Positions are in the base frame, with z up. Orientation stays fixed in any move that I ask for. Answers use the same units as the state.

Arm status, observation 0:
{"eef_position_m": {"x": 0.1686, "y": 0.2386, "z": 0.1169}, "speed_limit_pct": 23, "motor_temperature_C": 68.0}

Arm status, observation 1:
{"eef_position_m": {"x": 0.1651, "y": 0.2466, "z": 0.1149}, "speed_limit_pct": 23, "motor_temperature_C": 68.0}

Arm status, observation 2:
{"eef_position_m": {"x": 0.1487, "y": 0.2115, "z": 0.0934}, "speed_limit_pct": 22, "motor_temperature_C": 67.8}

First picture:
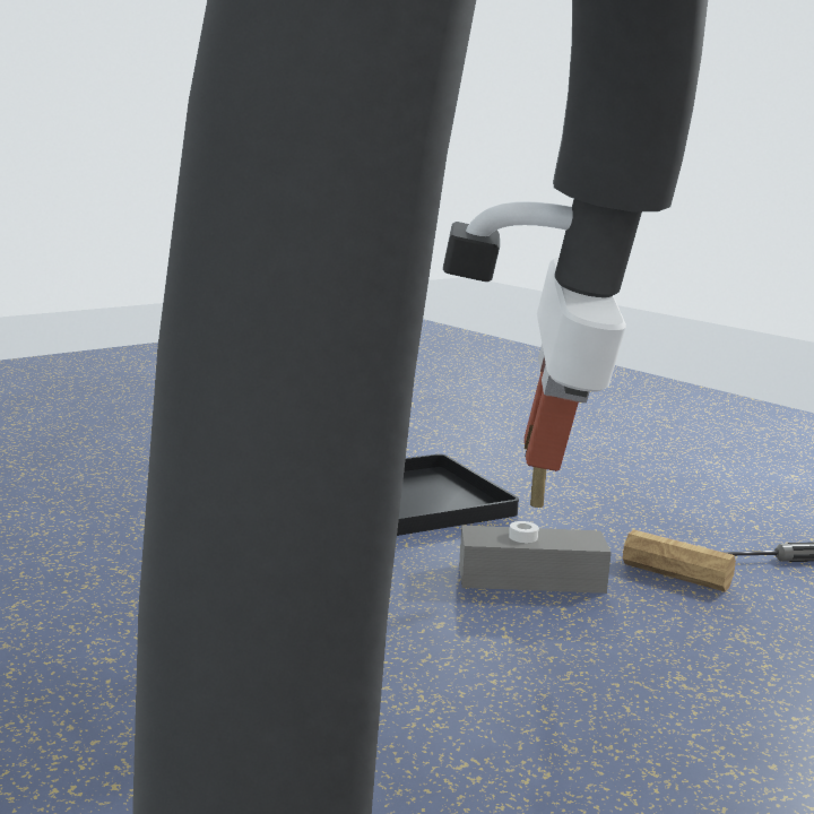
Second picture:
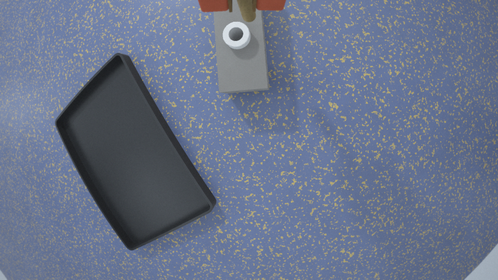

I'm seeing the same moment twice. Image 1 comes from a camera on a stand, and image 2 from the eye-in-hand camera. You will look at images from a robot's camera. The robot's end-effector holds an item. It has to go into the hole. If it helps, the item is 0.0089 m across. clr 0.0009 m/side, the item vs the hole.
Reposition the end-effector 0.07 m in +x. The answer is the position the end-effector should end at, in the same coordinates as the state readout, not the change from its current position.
{"x": 0.2187, "y": 0.2115, "z": 0.0934}
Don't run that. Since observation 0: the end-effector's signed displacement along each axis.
{"x": -0.0199, "y": -0.0271, "z": -0.0235}
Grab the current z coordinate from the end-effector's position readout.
0.0934
